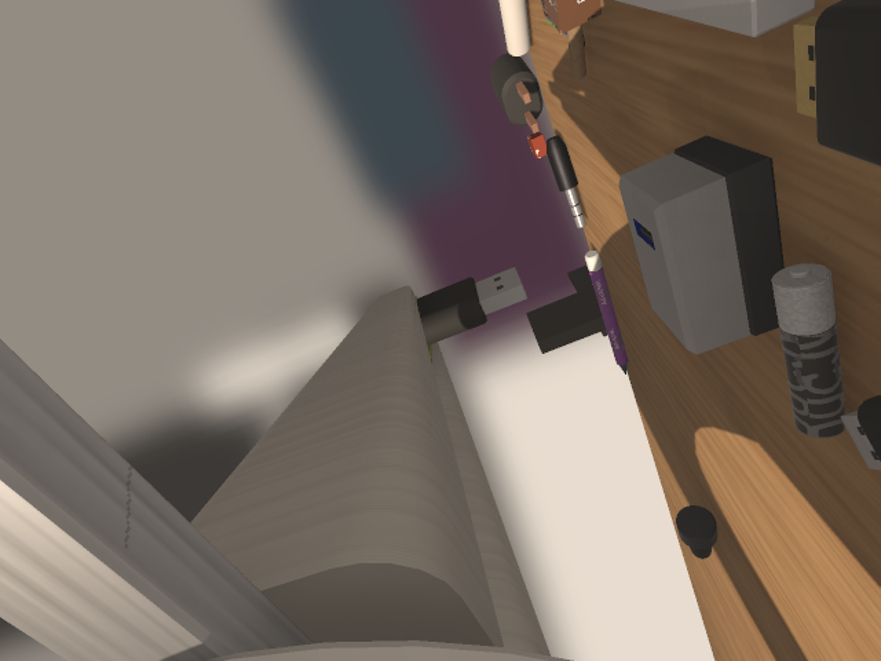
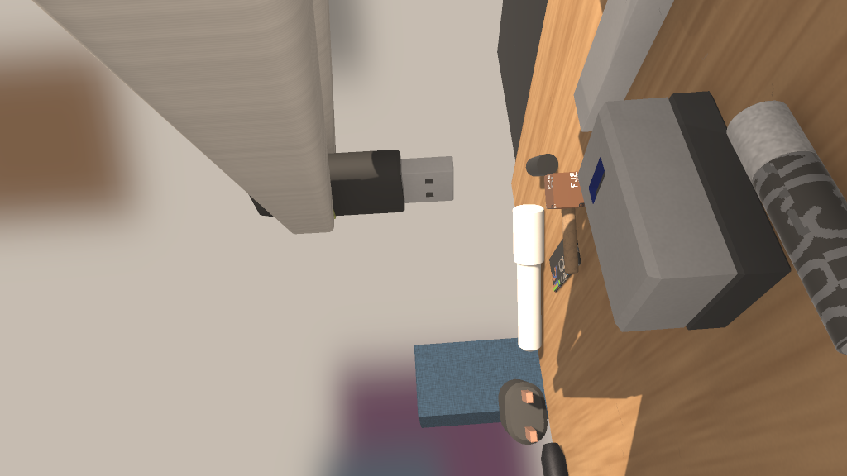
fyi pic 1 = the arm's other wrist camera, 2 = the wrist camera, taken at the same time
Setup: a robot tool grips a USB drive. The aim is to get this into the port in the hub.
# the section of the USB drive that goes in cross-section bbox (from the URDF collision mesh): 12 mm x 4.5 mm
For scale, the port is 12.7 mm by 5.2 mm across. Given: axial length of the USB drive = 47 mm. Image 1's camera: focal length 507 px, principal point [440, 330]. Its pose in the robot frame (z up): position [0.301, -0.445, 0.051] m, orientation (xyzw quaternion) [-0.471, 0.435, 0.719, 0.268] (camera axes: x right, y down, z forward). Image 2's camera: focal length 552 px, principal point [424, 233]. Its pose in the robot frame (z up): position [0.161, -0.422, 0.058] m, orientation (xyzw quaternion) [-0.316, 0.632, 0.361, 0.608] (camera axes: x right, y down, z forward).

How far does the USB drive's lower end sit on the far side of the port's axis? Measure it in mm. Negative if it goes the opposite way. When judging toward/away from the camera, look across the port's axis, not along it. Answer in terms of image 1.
-3
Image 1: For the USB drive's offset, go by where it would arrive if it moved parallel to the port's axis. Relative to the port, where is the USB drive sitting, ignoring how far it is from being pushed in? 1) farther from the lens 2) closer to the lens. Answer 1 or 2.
2
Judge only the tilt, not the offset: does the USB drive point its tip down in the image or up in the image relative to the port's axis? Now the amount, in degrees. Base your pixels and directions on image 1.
1° down
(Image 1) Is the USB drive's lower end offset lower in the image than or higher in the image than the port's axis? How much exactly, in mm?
1 mm higher
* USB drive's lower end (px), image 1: [521, 282]
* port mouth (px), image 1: [643, 233]
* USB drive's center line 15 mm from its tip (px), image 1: [469, 302]
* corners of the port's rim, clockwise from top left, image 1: [632, 217], [651, 233], [655, 251], [637, 234]
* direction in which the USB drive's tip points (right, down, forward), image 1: [0.92, -0.36, -0.17]
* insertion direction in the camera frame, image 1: [0.91, -0.37, -0.18]
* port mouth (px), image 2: [596, 181]
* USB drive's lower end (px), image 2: [453, 178]
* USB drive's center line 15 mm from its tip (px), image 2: [389, 182]
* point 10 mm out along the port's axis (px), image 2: [554, 184]
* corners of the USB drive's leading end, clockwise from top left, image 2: [452, 155], [453, 171], [453, 201], [452, 186]
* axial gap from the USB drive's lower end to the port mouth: 34 mm
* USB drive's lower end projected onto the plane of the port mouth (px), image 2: [597, 168]
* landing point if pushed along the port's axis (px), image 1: [645, 230]
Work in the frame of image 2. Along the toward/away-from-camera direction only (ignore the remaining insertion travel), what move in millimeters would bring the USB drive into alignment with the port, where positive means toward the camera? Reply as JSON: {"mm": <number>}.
{"mm": -1}
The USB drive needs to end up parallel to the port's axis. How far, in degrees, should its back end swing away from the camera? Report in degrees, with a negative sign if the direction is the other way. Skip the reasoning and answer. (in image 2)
-1
